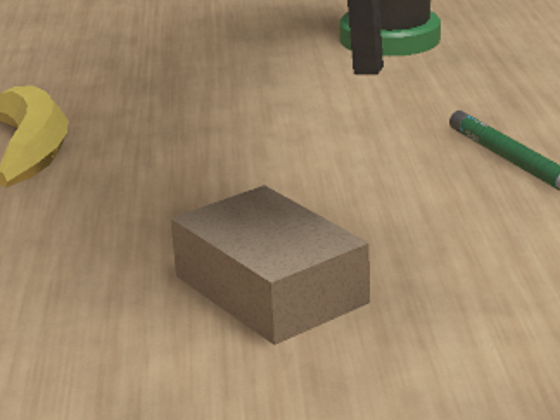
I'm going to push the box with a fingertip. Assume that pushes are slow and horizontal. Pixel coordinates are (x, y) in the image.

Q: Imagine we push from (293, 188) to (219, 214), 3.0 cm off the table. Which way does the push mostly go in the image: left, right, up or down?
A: left

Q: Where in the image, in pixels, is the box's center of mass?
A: (269, 260)

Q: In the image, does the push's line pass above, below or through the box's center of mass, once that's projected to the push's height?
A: Above it

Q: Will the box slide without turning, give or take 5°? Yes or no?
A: No
